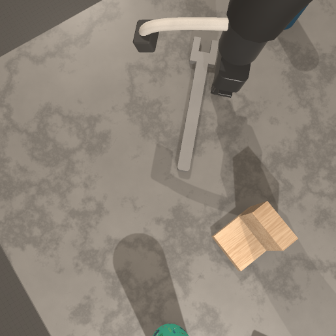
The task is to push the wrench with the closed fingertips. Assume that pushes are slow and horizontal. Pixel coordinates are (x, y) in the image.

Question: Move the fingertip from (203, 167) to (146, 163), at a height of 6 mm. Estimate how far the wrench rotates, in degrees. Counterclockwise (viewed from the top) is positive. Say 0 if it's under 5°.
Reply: -24
